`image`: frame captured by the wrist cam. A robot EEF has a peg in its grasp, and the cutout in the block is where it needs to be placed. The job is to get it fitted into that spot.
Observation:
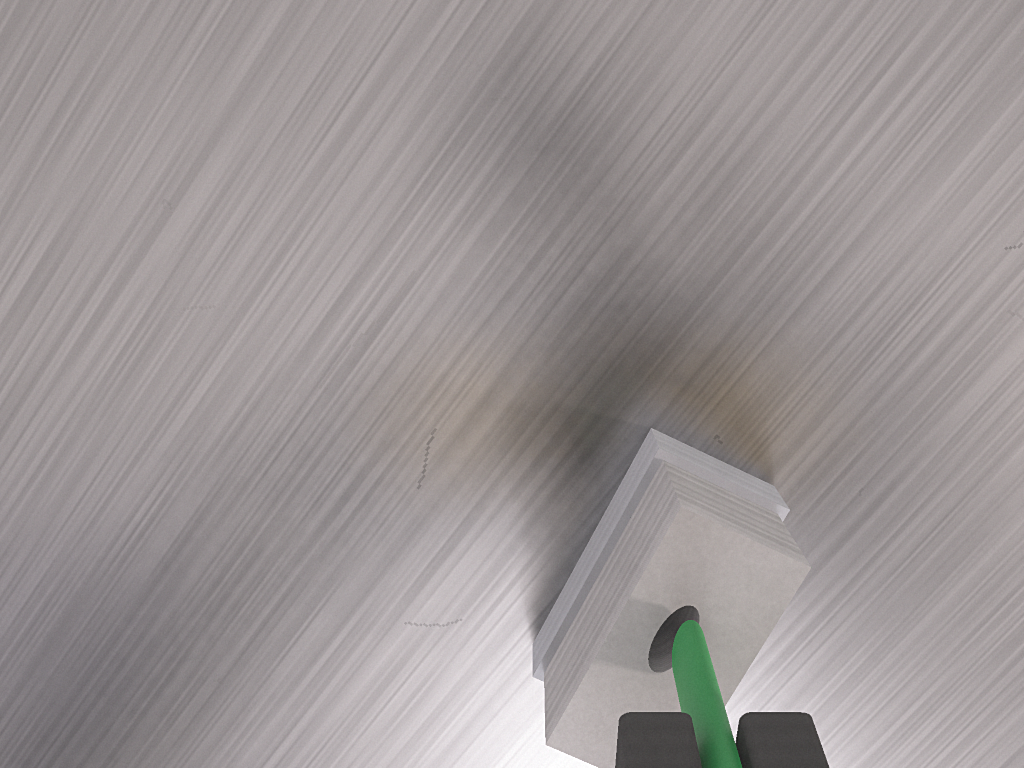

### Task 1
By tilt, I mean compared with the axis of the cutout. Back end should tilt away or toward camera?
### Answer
away
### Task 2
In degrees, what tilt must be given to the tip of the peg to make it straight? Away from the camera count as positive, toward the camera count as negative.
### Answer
-1.5°
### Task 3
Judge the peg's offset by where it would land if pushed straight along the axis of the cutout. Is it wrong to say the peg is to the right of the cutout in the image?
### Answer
No
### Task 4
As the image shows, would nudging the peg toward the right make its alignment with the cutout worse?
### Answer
Yes
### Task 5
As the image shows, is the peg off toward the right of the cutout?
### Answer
Yes
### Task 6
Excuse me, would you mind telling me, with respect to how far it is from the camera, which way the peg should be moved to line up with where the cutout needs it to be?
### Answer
Nearer the camera
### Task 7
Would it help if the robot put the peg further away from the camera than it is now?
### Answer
No
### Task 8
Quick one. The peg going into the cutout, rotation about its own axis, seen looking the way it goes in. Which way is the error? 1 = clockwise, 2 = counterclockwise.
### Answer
2
